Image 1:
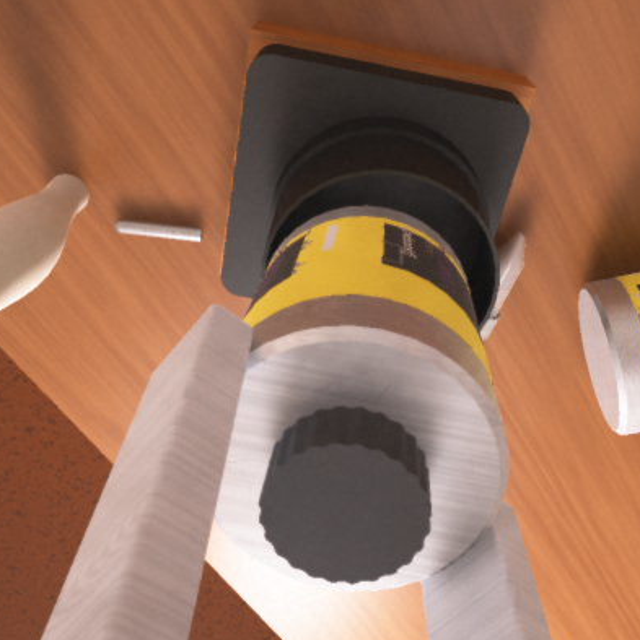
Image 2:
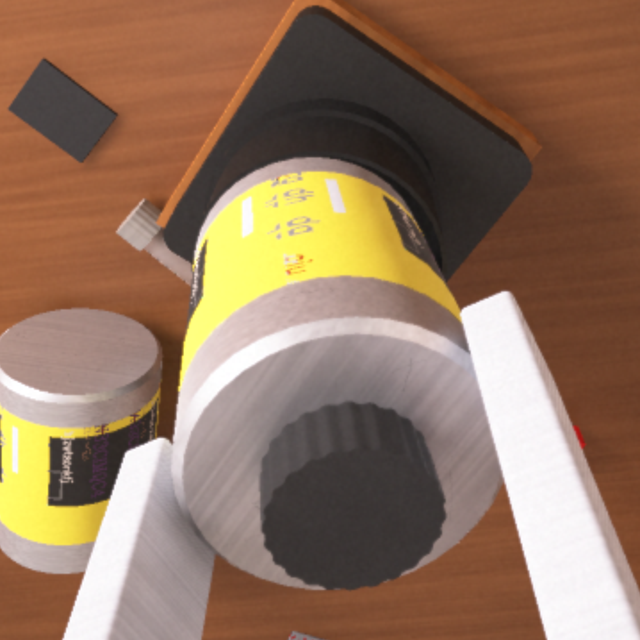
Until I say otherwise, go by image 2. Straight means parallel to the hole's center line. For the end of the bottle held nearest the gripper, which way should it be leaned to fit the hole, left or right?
left
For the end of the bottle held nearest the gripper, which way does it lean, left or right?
right
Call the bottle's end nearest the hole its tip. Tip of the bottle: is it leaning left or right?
Left.
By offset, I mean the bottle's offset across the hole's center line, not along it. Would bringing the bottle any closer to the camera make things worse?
Yes
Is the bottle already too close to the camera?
Yes
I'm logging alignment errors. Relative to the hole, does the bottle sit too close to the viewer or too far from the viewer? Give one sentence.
It sits too close to the viewer.
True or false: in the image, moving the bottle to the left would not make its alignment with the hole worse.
False
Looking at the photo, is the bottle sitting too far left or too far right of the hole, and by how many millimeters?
Too far left, 3.0 mm
